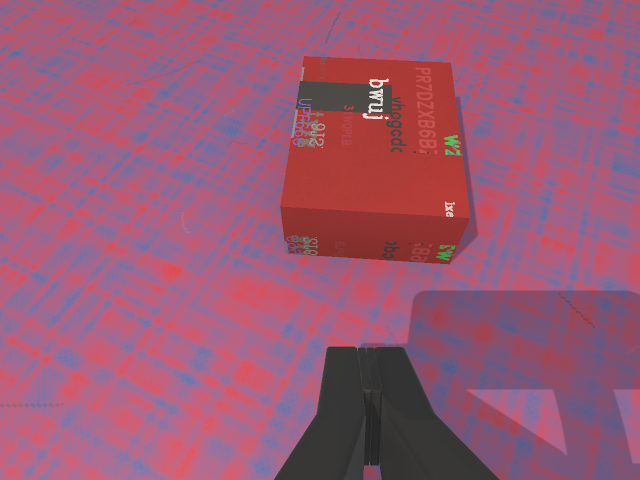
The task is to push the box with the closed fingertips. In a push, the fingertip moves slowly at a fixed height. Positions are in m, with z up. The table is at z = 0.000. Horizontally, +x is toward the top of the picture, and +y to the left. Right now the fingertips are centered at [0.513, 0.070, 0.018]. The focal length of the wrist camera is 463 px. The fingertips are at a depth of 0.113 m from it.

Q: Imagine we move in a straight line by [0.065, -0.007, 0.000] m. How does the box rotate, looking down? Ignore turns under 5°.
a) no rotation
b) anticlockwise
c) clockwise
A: a

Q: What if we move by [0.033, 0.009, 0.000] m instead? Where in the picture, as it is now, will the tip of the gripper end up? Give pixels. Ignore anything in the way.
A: [327, 263]

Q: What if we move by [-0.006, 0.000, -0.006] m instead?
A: [364, 413]

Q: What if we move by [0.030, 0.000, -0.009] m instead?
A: [356, 288]
